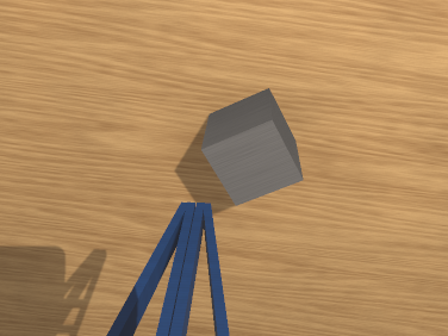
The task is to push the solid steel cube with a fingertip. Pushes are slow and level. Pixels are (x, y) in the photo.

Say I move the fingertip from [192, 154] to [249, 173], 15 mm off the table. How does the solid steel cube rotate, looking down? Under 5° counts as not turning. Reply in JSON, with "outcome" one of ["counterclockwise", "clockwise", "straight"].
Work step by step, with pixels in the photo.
In the photo, it goes mostly right.
The center of mass is at [253, 144].
The push's line passes below the center of mass.
Pushing right, below the center of mass, turns it counterclockwise.
Answer: {"outcome": "counterclockwise"}
